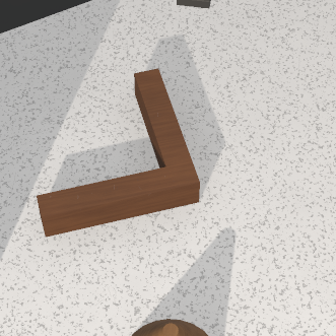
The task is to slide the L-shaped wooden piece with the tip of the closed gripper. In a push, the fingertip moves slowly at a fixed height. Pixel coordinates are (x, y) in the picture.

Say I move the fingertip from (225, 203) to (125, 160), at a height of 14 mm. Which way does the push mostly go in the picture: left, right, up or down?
left

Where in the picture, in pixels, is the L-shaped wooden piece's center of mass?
(139, 165)

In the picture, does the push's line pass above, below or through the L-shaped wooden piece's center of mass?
Through it

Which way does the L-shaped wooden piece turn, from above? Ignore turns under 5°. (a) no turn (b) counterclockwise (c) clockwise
a
